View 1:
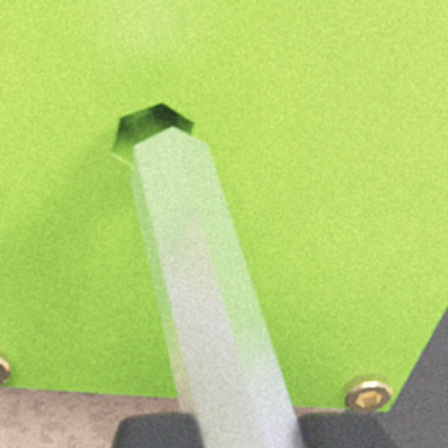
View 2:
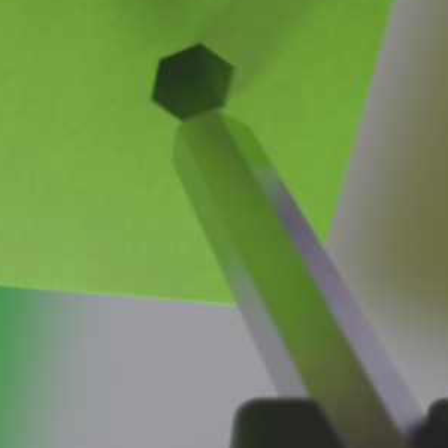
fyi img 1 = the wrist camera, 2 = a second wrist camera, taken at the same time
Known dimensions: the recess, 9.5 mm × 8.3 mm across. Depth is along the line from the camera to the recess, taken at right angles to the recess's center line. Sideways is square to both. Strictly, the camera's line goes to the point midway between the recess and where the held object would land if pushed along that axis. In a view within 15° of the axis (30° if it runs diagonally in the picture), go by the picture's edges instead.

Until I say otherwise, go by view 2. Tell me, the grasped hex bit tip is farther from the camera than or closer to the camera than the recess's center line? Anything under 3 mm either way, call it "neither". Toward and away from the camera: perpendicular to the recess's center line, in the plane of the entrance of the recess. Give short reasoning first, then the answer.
View 2: leading end at (209, 141), recess at (192, 82)
View 1: leading end at (167, 160), recess at (153, 139)
Let g be the gap along the axis, d the offset away from view 2's camera, and s the offset to the right in view 2
s ≈ -2.2 mm
In view 2 it looks 5.9 mm out along the axis: 0.52 g + 0.85 d + 0.01 s = 5.9
In view 1 it looks 2.4 mm out along the axis: 0.61 g - 0.72 d + 0.31 s = 2.4
Solving: g = 7.7 mm, d = 2.3 mm
Answer: neither
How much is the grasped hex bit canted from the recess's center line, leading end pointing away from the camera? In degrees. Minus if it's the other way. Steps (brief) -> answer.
Leading end at (209, 141)
30 mm back along its center line: (321, 354)
If it were straight, that would be at (339, 331)
The difference has a component of 11.9 px farther from the camera
At about 10.48 px/mm, that's 11.9 / 10.48 = 1.1 mm
Its back end leans asin(1.1 / 30) = 2° that way, so its leading end points closer to the camera
Answer: -2
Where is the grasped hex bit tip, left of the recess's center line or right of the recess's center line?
left
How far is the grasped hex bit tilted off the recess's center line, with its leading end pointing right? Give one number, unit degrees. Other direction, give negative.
4
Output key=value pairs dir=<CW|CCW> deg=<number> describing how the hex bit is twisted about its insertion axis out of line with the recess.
dir=CCW deg=6
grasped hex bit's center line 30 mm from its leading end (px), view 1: (221, 359)
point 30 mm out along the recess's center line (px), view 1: (185, 336)
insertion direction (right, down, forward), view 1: [0.00, -0.72, 0.69]
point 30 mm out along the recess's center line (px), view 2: (308, 240)
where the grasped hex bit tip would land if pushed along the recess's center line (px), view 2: (185, 107)
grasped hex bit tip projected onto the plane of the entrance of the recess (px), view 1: (160, 116)
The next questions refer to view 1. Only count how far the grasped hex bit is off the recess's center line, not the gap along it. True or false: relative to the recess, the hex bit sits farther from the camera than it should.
False
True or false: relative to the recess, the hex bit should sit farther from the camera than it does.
True
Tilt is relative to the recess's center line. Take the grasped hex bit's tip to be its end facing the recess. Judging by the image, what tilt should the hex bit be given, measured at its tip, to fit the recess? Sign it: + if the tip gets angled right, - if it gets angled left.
3°
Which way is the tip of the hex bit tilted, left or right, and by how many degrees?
Left, 3 degrees
